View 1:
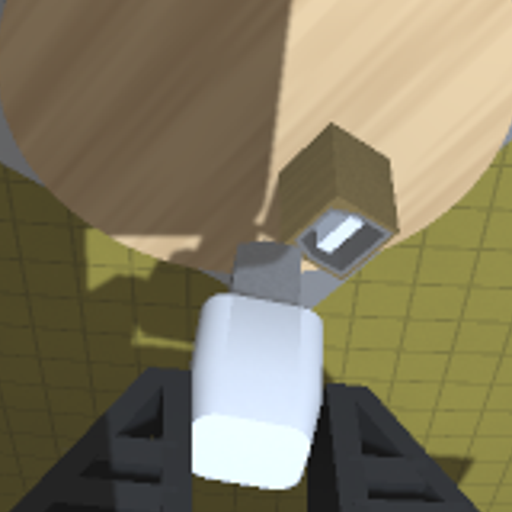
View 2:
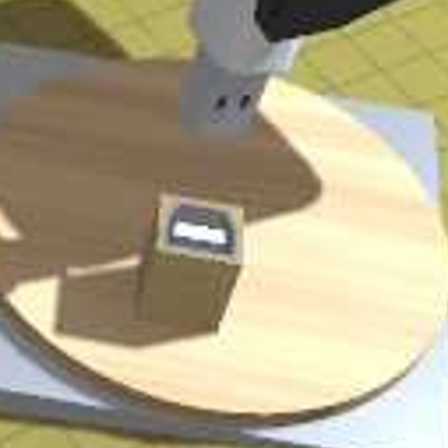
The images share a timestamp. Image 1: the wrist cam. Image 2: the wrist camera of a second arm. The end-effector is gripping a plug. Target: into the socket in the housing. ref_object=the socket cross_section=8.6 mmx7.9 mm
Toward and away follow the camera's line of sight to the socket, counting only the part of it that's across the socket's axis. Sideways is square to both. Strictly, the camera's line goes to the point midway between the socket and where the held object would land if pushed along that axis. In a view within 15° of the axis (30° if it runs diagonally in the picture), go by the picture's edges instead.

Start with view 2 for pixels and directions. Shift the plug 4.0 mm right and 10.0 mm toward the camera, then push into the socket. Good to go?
No. Tilt the plug's rear end 3 degrees left and 9 degrees toward the camera, pivoting on its leading end. Twist it 27 degrees clockwise, as seen from its rear end. Then make that move, and guide it straight in.
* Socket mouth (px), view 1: (339, 239)
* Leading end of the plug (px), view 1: (264, 267)
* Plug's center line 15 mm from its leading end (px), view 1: (256, 352)
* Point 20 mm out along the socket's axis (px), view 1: (349, 364)
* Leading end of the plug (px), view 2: (205, 119)
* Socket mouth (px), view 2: (201, 228)
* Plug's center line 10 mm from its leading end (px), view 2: (230, 58)
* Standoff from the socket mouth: 9.5 mm
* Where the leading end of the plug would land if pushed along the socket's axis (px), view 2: (188, 169)
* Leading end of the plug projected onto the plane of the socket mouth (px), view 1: (264, 211)

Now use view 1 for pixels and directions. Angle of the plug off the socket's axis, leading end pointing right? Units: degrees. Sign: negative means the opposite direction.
3

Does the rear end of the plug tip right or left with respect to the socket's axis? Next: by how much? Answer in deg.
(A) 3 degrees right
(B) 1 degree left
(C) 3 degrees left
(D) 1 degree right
C
